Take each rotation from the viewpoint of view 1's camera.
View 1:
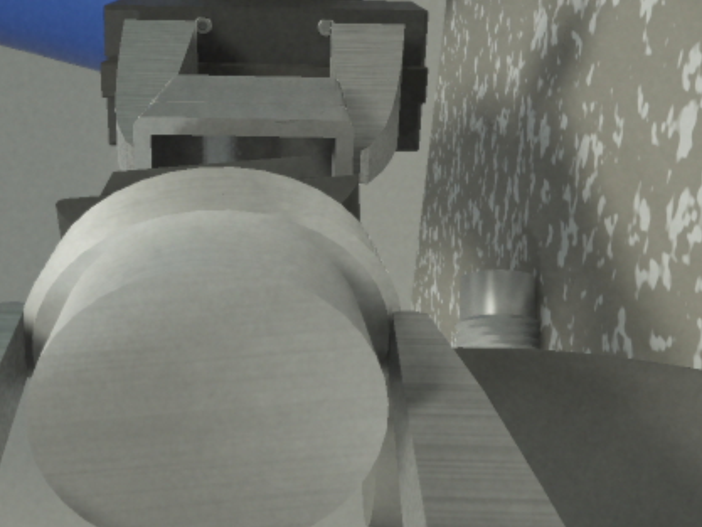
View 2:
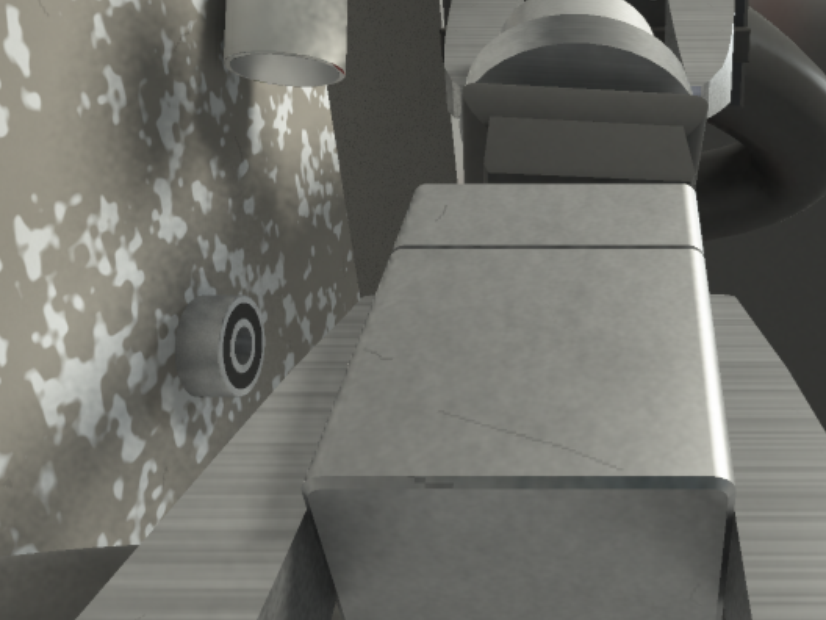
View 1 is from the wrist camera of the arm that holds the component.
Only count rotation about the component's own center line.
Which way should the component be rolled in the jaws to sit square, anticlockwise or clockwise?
clockwise
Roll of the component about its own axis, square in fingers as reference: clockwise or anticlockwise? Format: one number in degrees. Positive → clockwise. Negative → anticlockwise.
-5
